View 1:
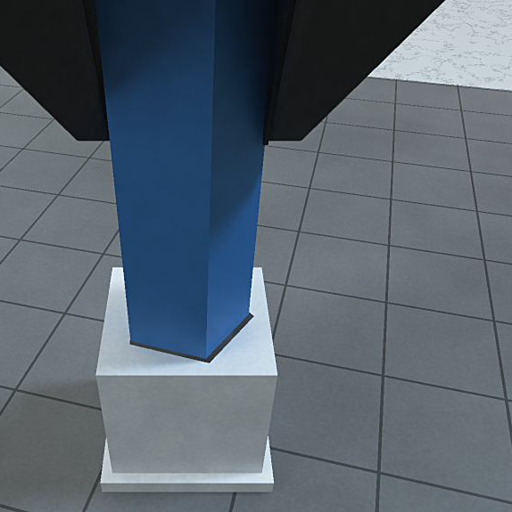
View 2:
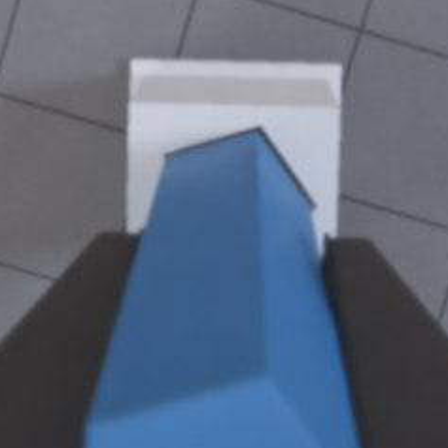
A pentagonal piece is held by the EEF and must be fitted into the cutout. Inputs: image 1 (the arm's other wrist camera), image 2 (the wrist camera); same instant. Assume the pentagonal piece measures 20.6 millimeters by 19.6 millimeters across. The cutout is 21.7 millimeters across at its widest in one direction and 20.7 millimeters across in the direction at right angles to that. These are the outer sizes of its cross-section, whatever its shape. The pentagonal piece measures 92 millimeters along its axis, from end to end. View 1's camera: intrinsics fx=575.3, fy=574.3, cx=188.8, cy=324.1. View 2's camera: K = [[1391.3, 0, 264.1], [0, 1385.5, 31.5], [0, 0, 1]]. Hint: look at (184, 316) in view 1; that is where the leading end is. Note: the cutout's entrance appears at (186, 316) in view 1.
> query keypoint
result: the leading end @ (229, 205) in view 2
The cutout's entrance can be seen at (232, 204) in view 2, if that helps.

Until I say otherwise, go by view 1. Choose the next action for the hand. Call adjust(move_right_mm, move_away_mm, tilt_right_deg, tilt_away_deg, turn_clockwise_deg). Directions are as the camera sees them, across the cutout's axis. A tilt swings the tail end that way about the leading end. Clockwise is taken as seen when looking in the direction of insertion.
adjust(0.3, 0.1, 0, 0, 0)
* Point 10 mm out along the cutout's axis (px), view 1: (186, 269)
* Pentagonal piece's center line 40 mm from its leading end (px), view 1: (182, 75)
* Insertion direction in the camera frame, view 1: [0.00, 0.72, 0.69]
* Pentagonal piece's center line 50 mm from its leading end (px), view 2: (223, 325)
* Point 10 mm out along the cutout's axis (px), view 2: (231, 222)
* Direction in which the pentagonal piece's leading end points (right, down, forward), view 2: [-0.01, -0.11, 0.99]
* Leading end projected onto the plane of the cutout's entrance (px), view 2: (229, 205)
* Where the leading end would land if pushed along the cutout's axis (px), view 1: (184, 316)
